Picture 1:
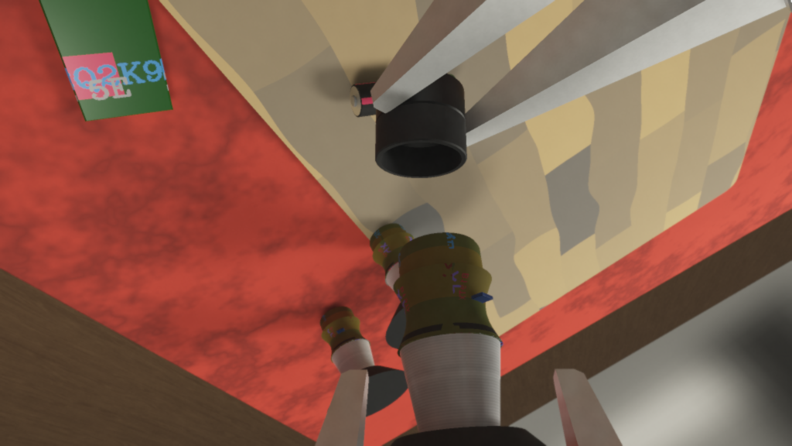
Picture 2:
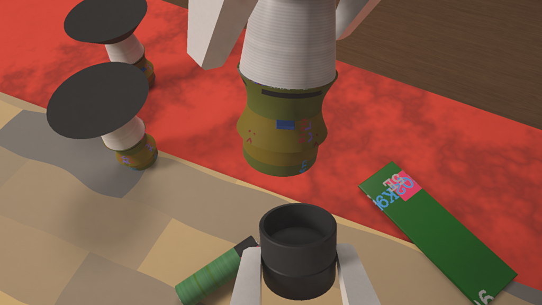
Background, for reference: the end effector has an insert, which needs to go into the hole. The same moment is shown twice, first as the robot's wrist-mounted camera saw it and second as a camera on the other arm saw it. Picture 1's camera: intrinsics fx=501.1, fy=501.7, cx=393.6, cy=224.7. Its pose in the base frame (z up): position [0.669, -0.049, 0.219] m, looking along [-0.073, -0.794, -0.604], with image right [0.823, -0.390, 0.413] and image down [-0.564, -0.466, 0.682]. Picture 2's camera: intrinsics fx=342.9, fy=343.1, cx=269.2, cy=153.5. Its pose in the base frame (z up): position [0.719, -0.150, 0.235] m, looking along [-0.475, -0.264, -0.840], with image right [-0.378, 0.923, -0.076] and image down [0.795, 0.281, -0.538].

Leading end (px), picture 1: x=438, y=251
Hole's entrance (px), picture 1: x=420, y=160
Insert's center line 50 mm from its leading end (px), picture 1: x=459, y=430
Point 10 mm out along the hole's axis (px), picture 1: x=421, y=191
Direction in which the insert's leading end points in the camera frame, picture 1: [-0.06, -0.86, 0.50]
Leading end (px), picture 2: x=279, y=154
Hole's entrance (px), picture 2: x=297, y=222
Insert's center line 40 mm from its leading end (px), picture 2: x=291, y=30
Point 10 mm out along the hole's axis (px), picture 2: x=296, y=199
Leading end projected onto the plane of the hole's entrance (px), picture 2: x=282, y=226
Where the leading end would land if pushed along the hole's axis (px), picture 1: x=436, y=164

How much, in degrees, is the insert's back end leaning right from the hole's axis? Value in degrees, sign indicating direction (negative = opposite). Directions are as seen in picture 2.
7

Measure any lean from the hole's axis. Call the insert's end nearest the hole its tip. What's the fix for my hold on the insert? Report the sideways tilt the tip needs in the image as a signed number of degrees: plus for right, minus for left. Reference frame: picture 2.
7°

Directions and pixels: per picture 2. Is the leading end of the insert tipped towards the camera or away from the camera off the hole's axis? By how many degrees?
Away, 11°

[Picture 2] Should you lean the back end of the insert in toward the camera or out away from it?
away

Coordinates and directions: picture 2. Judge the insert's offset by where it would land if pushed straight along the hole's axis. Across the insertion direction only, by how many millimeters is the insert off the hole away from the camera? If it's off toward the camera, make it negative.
-1.9 mm

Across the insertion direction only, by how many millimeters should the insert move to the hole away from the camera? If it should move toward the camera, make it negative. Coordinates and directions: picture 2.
+1.9 mm
